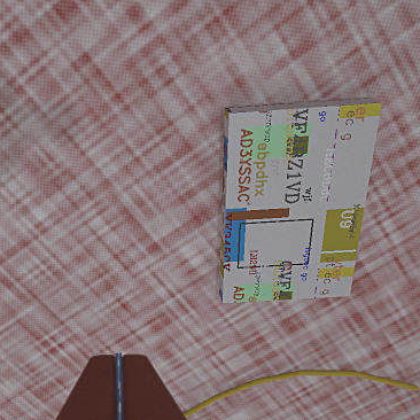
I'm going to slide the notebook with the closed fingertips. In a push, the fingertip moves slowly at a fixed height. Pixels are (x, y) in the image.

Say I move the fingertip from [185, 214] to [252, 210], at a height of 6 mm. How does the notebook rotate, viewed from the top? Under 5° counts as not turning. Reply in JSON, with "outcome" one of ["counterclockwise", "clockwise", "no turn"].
{"outcome": "no turn"}
